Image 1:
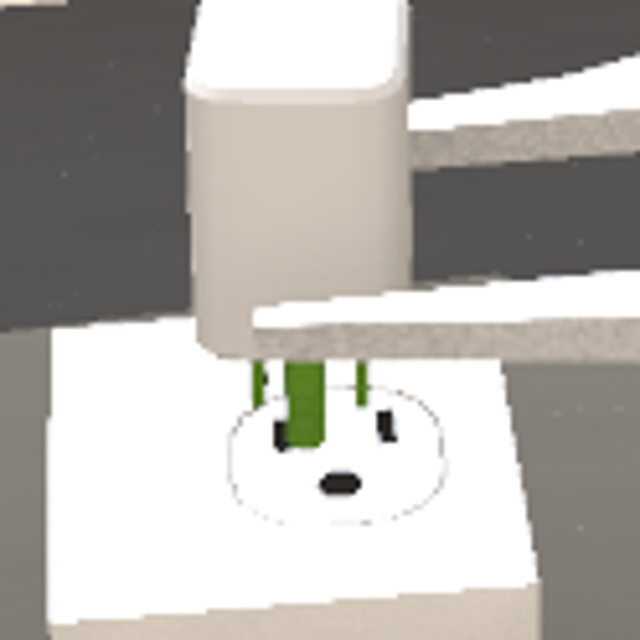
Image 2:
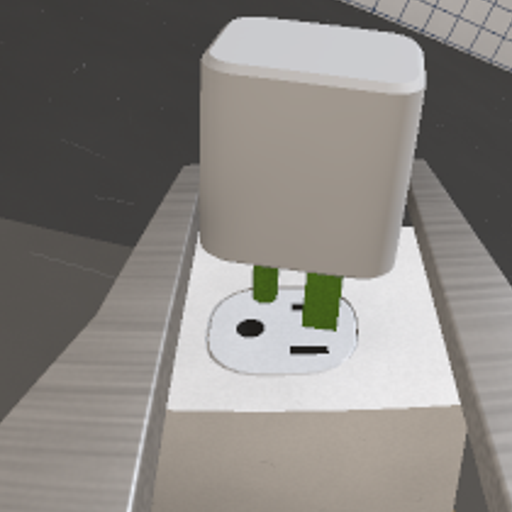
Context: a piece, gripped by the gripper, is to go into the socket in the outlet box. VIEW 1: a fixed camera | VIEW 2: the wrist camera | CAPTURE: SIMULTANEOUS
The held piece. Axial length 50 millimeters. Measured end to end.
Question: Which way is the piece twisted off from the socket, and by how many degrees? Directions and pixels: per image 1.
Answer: Clockwise, 6°
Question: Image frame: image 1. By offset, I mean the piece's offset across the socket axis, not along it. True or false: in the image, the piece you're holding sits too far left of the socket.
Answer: True
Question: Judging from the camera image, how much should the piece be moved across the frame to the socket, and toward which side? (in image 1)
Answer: 3.1 mm toward the right
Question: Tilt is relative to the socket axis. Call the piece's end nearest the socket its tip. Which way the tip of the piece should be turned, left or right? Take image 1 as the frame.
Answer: It should be turned to the right.
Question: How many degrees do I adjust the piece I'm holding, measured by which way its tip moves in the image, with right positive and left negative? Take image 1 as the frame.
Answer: 2°
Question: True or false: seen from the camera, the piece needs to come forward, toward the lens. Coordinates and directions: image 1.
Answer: True
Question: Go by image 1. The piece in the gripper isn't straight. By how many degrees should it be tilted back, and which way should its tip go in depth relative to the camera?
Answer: 6°, tip away from the camera
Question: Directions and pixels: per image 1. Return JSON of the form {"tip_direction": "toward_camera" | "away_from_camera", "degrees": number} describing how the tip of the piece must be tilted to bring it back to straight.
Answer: {"tip_direction": "away_from_camera", "degrees": 6}
